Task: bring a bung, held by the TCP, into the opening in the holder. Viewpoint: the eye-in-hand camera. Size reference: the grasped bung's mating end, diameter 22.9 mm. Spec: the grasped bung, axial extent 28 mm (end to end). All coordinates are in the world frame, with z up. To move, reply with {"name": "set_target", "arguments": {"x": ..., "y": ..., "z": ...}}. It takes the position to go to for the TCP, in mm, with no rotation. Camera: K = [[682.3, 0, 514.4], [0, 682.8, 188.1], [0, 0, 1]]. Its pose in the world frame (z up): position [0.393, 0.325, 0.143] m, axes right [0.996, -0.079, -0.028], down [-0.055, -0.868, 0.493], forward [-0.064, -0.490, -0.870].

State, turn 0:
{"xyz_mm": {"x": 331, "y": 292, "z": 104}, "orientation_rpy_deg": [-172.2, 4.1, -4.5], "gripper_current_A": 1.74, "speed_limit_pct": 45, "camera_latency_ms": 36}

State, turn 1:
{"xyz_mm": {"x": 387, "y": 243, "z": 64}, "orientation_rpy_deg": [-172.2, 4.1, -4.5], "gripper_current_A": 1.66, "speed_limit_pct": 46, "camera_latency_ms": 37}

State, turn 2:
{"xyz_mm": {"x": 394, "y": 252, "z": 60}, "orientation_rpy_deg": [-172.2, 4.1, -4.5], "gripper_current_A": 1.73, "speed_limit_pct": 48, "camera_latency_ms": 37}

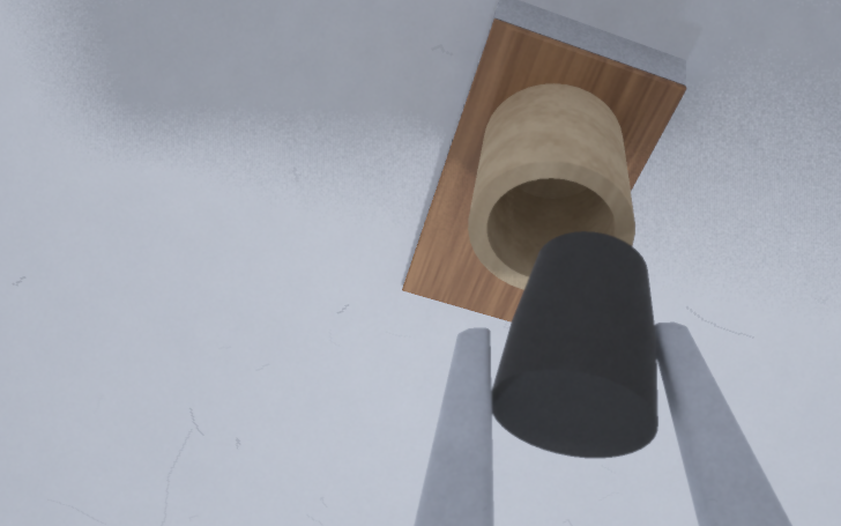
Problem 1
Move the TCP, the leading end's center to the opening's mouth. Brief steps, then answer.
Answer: Now at {"x": 394, "y": 252, "z": 60}
Move by {"x": -7, "y": 2, "z": -10}
x: 394 - 7 = 387
y: 252 + 2 = 254
z: 60 - 10 = 50
Answer: {"name": "set_target", "arguments": {"x": 387, "y": 254, "z": 50}}

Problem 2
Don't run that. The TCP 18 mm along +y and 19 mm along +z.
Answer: {"name": "set_target", "arguments": {"x": 394, "y": 270, "z": 79}}
